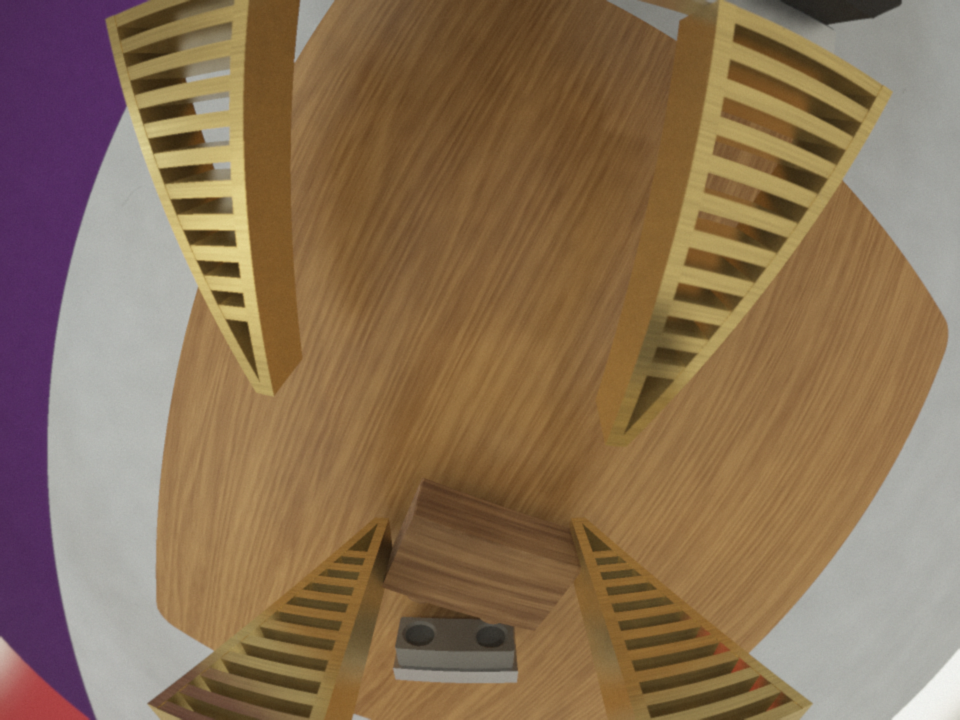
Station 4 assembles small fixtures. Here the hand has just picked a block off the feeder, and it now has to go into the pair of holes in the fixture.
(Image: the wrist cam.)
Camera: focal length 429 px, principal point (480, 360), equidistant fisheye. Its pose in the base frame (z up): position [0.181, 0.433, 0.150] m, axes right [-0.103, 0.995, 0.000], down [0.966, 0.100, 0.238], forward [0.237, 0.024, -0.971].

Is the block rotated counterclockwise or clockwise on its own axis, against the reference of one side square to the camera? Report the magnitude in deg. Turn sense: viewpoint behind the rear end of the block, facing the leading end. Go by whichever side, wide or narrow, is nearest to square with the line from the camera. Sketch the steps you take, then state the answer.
Across its leading end, its midline runs from (403, 588) to (501, 617)
Square to the camera, that would run from (408, 577) to (499, 629)
So it's rolled about 19° counterclockwise
Answer: 19 degrees counterclockwise
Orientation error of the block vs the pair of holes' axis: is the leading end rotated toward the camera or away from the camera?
Away
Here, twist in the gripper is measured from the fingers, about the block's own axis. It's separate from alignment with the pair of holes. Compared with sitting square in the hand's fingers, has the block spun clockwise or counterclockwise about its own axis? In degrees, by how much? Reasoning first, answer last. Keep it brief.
Across its leading end, its midline runs from (403, 588) to (501, 617)
Square in the fingers, that would run from (403, 588) to (501, 617)
So it's rolled about 0°
Answer: 0 degrees
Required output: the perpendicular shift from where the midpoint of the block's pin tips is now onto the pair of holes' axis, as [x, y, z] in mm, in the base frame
[0.0, 0.0, -0.2]
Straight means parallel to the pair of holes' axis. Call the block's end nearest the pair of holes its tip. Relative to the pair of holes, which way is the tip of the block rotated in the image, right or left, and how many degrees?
Left, 23 degrees
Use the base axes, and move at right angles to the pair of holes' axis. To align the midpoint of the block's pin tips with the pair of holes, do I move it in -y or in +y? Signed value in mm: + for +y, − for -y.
0.0
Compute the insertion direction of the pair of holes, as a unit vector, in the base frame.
[0.99, 0.10, 0.00]
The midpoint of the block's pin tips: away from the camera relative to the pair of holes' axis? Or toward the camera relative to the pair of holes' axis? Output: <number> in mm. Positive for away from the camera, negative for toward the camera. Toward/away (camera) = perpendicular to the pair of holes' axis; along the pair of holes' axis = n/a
-0.2
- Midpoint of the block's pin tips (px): (453, 604)
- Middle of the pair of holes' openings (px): (455, 634)
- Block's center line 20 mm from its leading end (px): (480, 559)
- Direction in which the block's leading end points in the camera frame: [-0.39, 0.89, 0.24]
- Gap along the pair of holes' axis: 14.9 mm
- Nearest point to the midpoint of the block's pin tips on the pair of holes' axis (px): (453, 603)
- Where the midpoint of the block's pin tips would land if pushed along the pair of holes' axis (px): (455, 635)
